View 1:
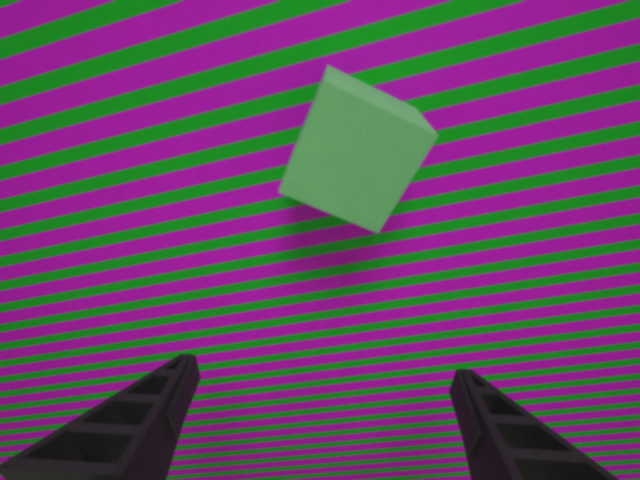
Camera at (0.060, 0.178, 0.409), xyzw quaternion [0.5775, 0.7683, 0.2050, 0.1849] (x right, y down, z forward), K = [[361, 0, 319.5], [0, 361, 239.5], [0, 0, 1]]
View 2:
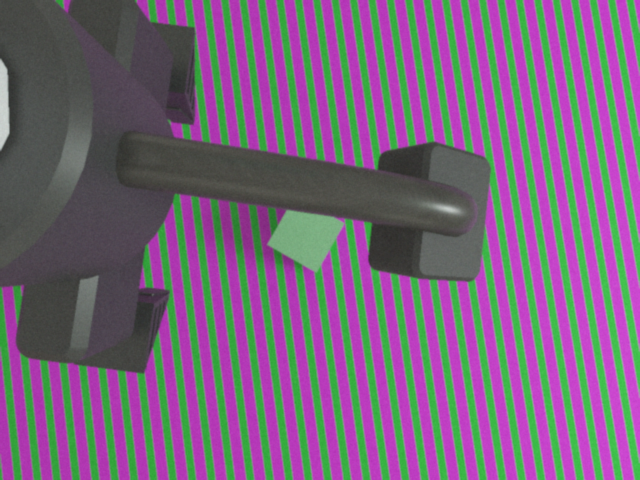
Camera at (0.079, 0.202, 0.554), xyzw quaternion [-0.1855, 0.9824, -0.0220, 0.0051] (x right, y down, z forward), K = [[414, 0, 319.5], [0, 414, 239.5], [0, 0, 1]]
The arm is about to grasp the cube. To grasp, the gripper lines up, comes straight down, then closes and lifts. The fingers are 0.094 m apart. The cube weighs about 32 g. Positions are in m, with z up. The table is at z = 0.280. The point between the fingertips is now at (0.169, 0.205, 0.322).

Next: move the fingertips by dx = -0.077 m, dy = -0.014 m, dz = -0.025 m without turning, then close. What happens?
It's held firmly, and lifts cleanly.
